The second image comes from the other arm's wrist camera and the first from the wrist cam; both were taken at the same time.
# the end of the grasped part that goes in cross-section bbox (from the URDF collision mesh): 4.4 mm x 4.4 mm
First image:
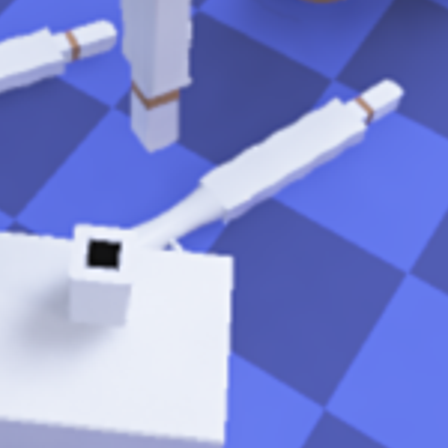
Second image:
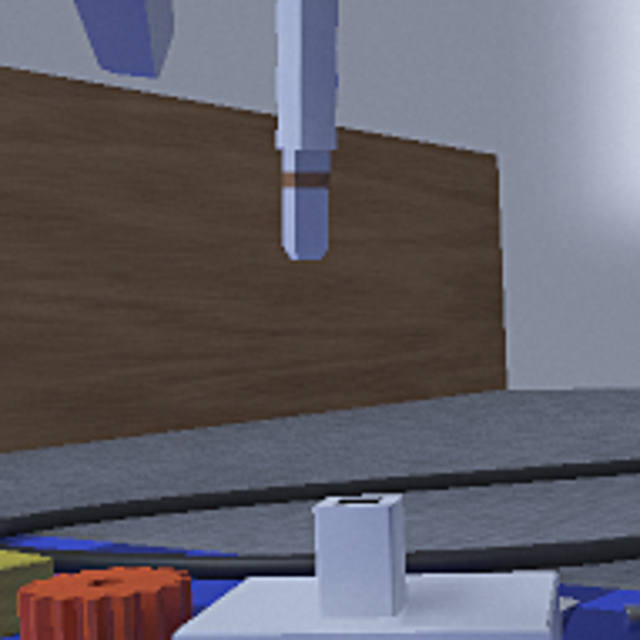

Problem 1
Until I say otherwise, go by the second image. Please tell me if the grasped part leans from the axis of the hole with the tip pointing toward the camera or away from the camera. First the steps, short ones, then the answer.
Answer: If it were straight, the grasped part would be seen about 93° from end-on
It's seen about 85° from end-on
Its tail end leans 93 - 85 = 8° toward the camera, so its tip points away from the camera
Final answer: Away

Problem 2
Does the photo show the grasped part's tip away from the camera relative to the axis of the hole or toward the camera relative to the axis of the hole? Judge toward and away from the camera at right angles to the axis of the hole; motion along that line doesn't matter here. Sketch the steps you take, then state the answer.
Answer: The second image: tip at (305, 259), hole at (359, 500)
The first image: tip at (154, 141), hole at (103, 254)
Let g be the gap along the axis, d the offset away from the second image's camera, and s the offset to the right in the second image
s ≈ -5.2 mm
In the second image it looks 29.9 mm out along the axis: 0.99 g + 0.13 d = 29.9
In the first image it looks 15.3 mm out along the axis: 0.52 g - 0.84 d - 0.15 s = 15.3
Solving: g = 30.0 mm, d = 1.3 mm
Final answer: Away

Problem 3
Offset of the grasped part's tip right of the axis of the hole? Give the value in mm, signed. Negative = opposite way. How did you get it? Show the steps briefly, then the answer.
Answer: Tip at (305, 259), hole at (359, 500)
Gap along the axis ≈ 30.0 mm
Pushed straight in, it lands at (316, 501)
Its miss has a component of 42.5 px left
Scale that way ≈ 8.16 px/mm
Offset = 42.5 / 8.16 = 5.2 mm
Final answer: -5.2

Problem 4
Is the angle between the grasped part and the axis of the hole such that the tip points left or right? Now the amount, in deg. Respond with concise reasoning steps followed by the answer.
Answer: Tip at (305, 259)
20 mm back along its center line: (306, 94)
If it were straight, that would be at (298, 96)
The difference has a component of 8.8 px right
At about 8.28 px/mm, that's 8.8 / 8.28 = 1.1 mm
Its tail end leans asin(1.1 / 20) = 3° that way, so its tip points left
Final answer: Left, 3°
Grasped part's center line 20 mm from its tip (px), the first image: (155, 26)
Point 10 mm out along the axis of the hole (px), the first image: (106, 218)
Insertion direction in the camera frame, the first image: [-0.05, 0.59, 0.81]
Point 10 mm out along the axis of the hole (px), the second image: (355, 419)
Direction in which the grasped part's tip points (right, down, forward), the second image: [-0.02, 0.99, 0.16]
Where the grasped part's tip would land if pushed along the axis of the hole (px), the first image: (138, 259)

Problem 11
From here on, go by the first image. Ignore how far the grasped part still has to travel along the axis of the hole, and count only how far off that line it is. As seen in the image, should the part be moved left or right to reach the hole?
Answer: Left
